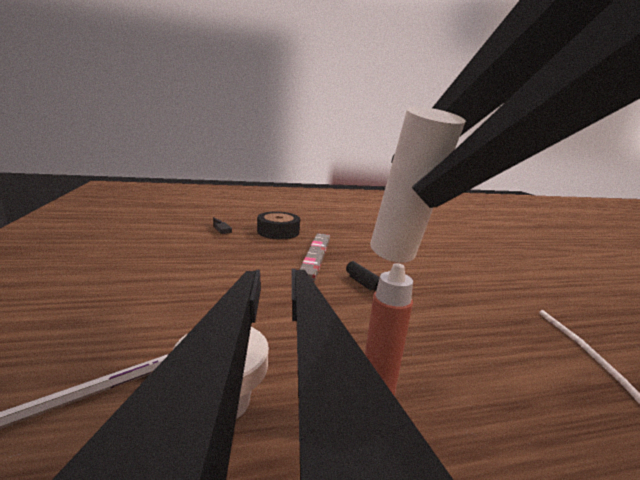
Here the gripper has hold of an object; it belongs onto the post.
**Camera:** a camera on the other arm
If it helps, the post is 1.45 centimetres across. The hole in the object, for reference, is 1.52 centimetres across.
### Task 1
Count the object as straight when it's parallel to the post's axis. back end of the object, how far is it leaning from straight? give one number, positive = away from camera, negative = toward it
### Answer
-12°
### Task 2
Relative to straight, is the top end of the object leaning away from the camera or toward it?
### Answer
It leans 12 degrees toward the camera.
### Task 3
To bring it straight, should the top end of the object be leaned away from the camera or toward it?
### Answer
Lean it 12 degrees away from the camera.
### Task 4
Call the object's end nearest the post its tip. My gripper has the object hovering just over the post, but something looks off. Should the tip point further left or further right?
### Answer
Further right.
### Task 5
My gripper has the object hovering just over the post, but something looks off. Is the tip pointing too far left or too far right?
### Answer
Too far left.
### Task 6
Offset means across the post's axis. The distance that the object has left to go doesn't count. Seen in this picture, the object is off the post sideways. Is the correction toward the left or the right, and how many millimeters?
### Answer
Toward the right, 3.3 mm
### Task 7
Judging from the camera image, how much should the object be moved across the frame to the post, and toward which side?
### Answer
3.3 mm toward the right
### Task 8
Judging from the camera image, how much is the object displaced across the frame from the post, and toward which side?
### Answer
3.3 mm toward the left
